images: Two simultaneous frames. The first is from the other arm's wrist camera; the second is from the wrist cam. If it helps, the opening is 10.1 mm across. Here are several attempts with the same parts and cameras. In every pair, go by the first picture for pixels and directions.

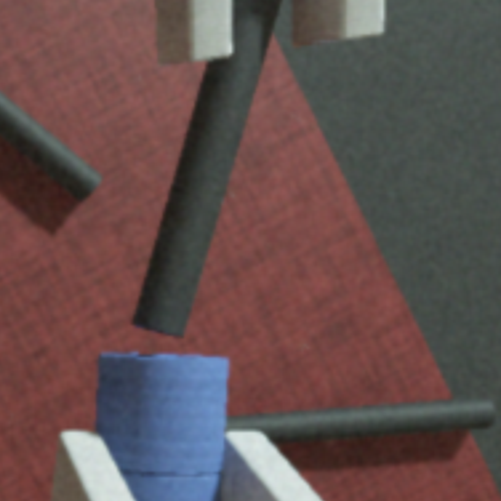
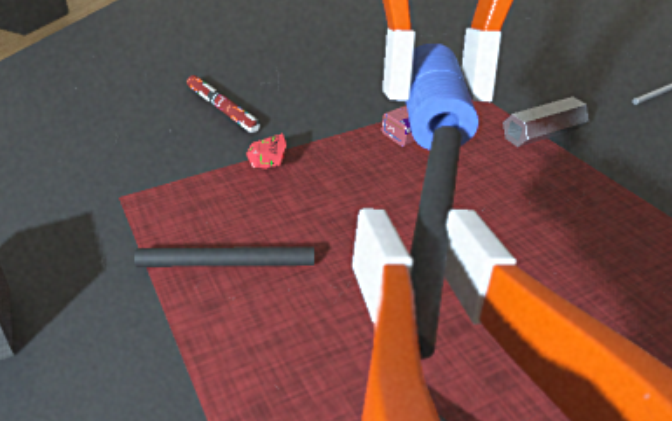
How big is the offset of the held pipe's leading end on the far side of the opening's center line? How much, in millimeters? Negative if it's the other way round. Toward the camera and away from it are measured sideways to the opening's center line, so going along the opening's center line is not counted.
+1.4
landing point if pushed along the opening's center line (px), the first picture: (155, 356)

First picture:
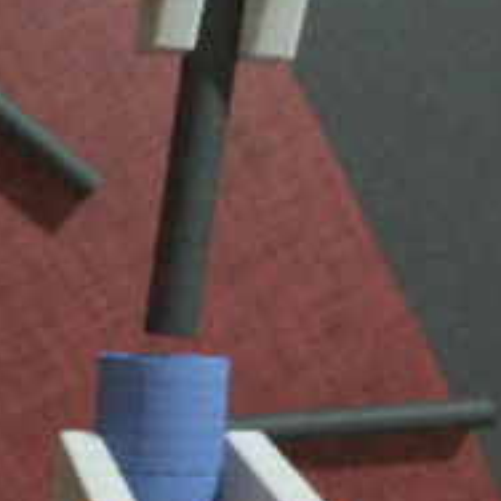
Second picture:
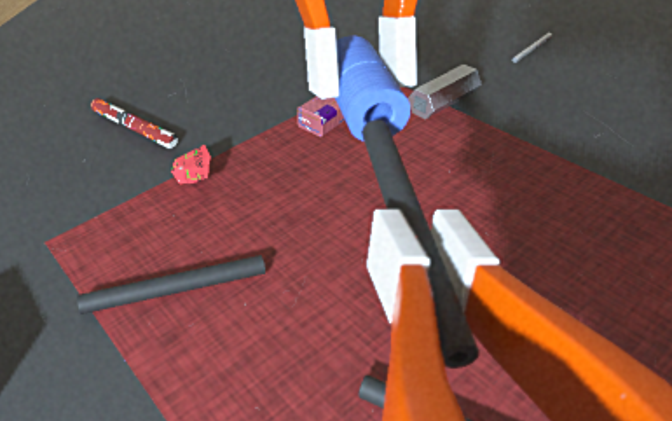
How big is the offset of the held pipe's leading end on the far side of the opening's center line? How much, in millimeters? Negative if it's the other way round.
+3.9
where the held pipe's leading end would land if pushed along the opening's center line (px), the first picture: (168, 356)

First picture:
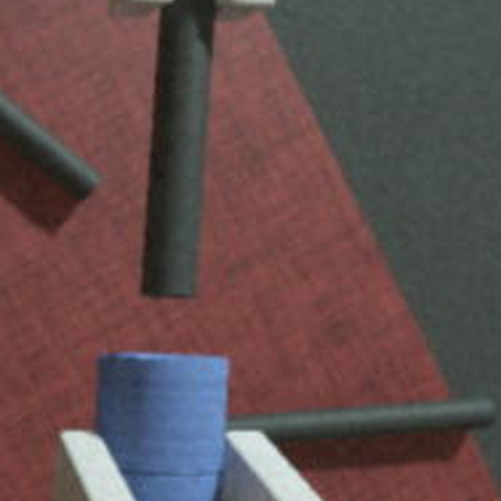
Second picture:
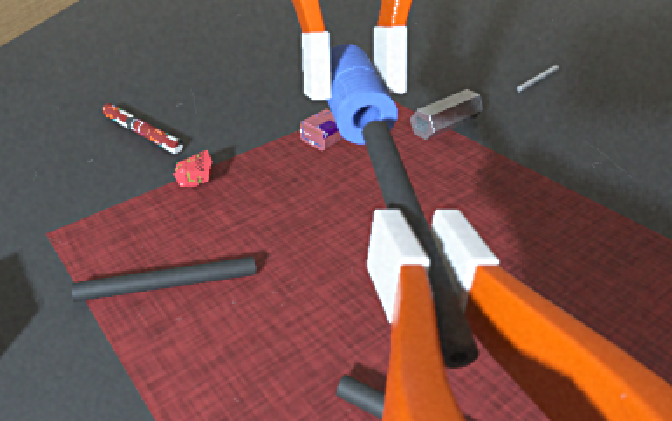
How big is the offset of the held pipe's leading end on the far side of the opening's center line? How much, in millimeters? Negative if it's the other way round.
-1.5
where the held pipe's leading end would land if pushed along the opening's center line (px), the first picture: (164, 356)

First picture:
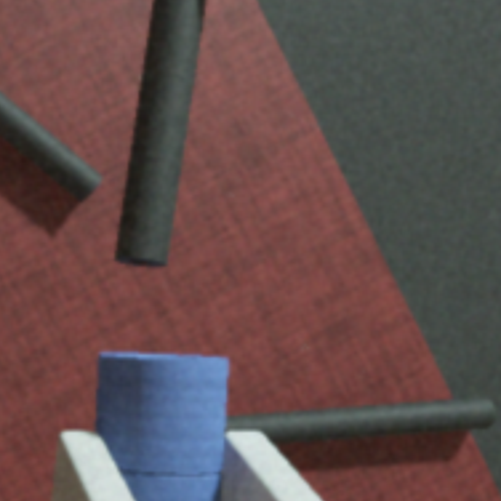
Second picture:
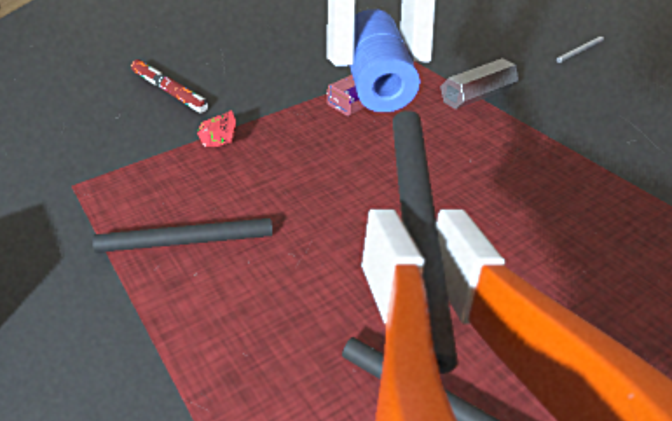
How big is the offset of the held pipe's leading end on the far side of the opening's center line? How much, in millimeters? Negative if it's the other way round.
+2.2
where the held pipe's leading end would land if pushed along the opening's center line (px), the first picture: (136, 355)
